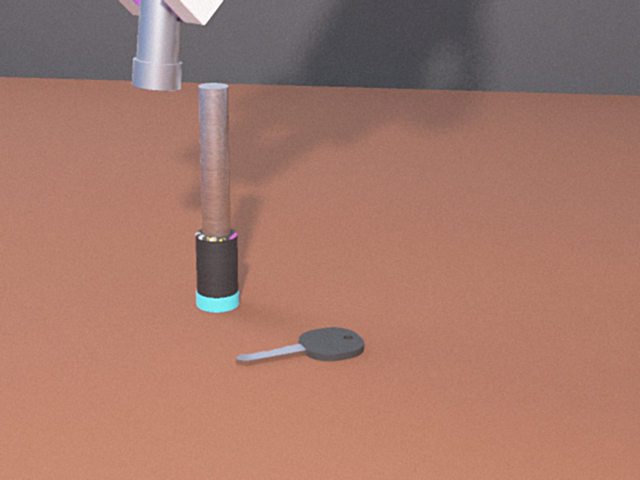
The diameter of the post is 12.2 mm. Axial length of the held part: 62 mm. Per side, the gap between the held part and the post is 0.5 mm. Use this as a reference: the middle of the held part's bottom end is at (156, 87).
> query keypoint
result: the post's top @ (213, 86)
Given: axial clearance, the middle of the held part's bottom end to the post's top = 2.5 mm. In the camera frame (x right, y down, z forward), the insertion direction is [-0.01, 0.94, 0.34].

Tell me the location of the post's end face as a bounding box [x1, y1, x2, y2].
[198, 83, 228, 89]
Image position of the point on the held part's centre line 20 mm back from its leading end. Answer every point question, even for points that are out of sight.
(159, 35)
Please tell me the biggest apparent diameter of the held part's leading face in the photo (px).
49
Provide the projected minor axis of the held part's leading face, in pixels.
7
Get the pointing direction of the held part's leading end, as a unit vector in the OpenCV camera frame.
[-0.11, 0.96, 0.27]
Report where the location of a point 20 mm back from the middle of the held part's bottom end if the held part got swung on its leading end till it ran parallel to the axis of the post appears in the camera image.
(154, 35)
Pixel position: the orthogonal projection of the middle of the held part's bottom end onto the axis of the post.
(213, 80)
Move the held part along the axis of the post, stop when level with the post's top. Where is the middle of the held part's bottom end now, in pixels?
(156, 93)
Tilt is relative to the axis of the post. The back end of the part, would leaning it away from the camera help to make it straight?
No
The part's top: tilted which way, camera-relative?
Away from the camera.
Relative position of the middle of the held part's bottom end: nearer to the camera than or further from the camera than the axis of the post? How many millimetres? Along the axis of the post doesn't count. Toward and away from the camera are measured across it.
13 mm nearer
